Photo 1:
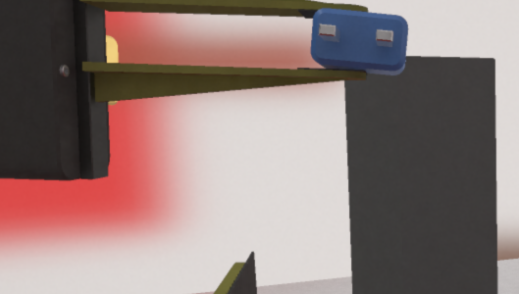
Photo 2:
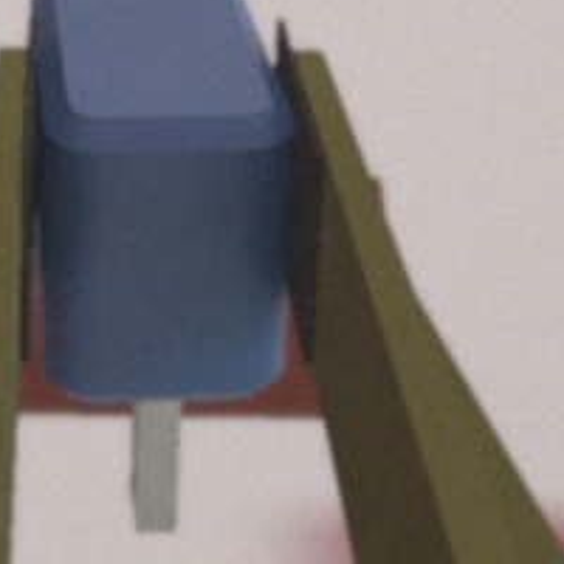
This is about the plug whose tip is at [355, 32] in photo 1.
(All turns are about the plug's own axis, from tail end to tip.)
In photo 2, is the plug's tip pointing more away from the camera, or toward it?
away

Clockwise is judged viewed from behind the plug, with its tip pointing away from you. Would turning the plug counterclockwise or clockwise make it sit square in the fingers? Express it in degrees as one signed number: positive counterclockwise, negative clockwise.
-4

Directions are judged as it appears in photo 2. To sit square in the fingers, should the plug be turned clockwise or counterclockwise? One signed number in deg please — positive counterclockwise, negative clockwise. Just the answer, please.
-4

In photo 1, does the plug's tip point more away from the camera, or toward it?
toward
